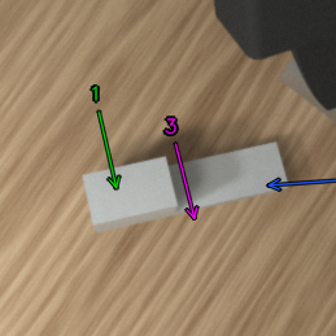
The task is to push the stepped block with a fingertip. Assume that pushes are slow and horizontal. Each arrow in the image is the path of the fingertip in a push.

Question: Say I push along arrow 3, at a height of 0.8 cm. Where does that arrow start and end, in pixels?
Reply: From [175, 143] to [194, 218]

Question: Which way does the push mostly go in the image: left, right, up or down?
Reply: down

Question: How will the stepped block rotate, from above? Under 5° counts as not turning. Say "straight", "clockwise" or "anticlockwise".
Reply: clockwise
